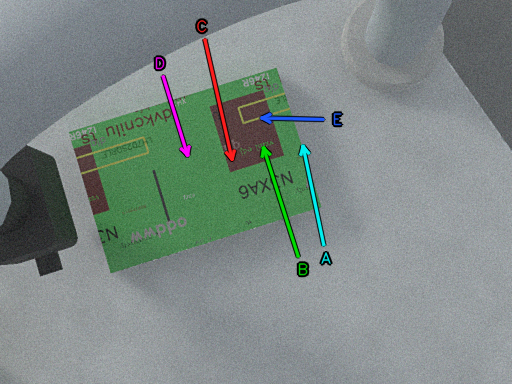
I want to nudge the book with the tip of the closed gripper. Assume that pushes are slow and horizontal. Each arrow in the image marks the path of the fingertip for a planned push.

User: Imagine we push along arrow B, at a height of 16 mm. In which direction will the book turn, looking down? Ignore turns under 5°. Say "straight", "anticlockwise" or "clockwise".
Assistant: anticlockwise
